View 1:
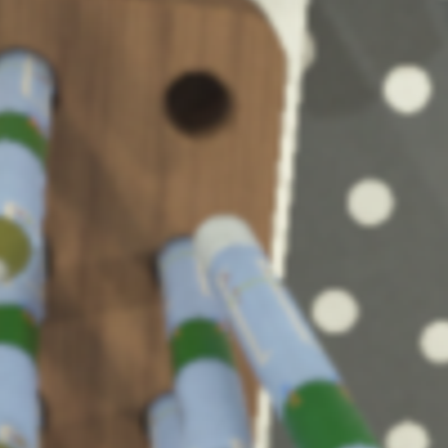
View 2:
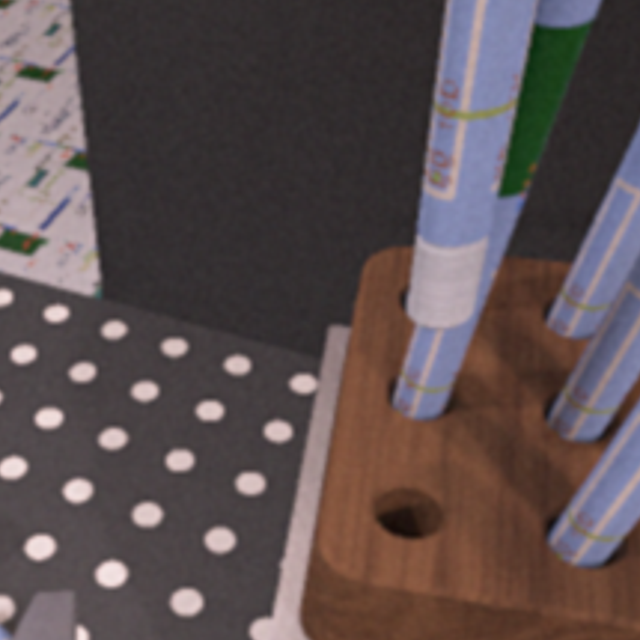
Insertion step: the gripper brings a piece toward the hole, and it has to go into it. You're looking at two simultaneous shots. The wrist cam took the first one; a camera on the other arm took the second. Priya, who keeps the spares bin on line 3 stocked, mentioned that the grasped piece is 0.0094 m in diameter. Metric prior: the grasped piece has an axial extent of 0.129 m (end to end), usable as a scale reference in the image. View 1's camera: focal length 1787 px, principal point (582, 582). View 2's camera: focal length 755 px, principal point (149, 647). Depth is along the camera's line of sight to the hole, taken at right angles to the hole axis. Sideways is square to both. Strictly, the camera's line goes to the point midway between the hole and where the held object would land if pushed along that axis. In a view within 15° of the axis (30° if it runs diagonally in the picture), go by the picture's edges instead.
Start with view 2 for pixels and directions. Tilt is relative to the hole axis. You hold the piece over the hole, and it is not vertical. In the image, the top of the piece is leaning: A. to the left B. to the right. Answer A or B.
A
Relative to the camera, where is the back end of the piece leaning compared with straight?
Away from the camera
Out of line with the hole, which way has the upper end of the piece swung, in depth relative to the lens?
Away from the lens
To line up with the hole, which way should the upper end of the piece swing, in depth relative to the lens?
Toward the lens
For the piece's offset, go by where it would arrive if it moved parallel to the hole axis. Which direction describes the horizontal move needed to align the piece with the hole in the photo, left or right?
Right
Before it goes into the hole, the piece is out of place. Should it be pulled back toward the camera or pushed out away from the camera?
Pulled back
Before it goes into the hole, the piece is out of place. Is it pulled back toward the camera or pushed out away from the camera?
Pushed out
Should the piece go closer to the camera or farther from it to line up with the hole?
Closer
